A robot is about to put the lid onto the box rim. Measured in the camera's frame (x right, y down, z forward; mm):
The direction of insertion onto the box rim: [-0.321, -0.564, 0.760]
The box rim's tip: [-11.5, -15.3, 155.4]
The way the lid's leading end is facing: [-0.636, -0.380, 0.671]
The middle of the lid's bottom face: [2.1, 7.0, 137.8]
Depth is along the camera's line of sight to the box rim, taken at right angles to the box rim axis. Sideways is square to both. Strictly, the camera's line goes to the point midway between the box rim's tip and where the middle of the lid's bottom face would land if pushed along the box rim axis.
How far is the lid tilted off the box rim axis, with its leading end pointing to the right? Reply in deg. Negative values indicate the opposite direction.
-21.5
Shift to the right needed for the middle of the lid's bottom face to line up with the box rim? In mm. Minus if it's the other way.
-0.9
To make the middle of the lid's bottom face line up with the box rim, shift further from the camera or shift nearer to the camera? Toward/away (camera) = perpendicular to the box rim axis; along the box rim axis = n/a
Nearer
